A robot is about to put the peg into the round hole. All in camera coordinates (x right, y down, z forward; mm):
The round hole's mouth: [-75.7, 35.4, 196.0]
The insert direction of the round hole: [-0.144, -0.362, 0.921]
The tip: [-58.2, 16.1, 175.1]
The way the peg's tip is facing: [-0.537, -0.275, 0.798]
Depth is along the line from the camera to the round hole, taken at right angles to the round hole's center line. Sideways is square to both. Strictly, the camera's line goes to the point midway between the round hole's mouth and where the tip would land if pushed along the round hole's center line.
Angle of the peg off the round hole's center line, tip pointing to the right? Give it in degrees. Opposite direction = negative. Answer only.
-21

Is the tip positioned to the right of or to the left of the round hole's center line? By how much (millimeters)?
3.3 mm right

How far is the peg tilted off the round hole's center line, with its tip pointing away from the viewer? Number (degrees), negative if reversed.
13

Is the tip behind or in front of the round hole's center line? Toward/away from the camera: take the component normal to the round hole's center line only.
in front
